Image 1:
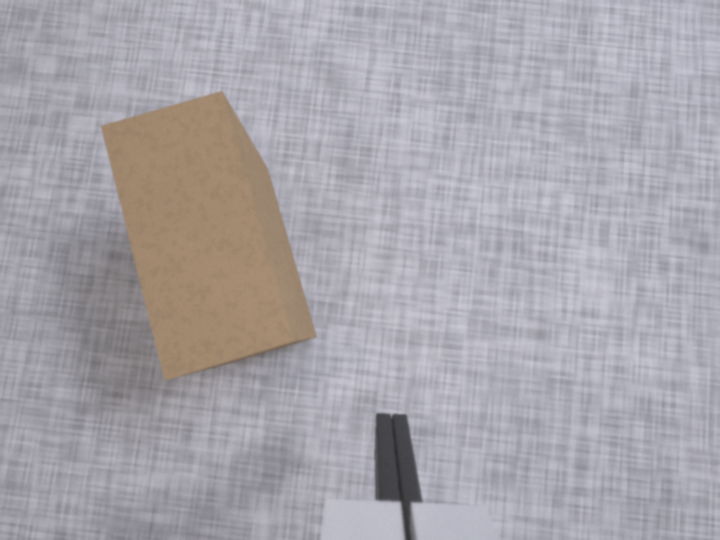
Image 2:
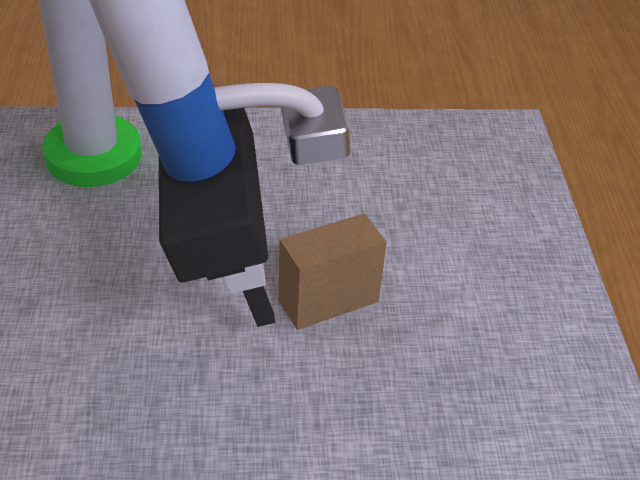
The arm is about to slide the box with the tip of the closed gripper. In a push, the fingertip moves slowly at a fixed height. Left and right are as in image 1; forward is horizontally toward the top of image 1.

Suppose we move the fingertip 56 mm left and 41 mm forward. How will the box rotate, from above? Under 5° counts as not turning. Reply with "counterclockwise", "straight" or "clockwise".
clockwise

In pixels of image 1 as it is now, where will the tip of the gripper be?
(215, 302)
